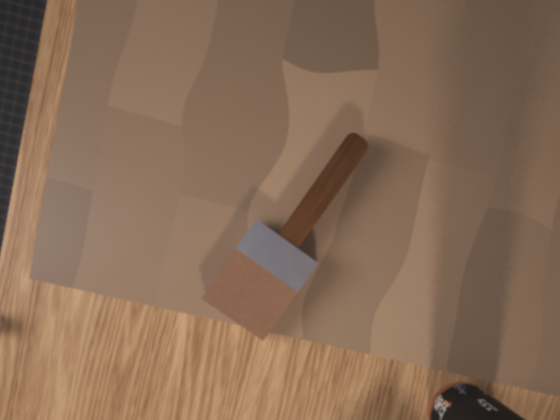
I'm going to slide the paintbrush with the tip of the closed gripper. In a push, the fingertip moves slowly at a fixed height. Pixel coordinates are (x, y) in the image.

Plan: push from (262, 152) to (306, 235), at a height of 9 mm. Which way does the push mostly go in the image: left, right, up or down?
down

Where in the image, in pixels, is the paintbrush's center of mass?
(282, 249)

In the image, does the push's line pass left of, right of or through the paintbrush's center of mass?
Right of it

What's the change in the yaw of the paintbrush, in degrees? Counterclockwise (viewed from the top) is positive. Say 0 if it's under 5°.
-18
